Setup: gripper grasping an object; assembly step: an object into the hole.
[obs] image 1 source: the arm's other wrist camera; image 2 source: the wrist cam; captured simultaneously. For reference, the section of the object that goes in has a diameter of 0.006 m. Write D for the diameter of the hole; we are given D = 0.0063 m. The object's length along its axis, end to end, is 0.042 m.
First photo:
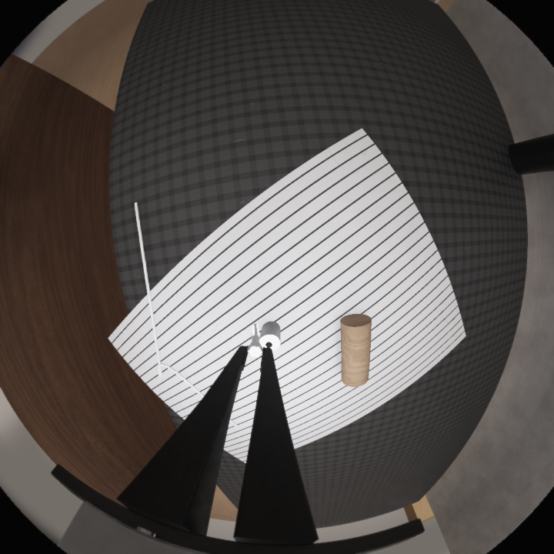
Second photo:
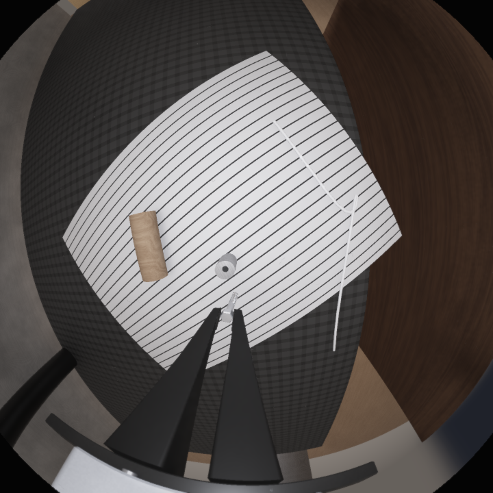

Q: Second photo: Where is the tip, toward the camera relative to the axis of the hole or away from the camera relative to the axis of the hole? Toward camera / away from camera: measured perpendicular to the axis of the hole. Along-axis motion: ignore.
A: Away
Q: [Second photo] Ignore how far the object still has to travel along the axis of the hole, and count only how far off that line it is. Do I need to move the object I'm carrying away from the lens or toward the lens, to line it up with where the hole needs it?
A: I need to move it toward the lens.
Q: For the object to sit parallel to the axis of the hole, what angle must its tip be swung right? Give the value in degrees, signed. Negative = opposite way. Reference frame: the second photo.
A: -5
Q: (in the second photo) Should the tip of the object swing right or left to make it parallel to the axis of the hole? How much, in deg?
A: Left, 5°
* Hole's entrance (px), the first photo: (268, 344)
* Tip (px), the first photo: (256, 326)
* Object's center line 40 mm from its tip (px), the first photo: (255, 350)
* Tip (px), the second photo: (235, 294)
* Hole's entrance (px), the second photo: (225, 269)
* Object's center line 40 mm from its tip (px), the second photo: (226, 316)
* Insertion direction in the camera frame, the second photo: [0.02, -0.20, 0.98]
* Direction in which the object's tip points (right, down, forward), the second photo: [0.11, -0.19, 0.97]
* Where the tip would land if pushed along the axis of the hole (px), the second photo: (236, 290)
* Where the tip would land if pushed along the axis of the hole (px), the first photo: (257, 322)
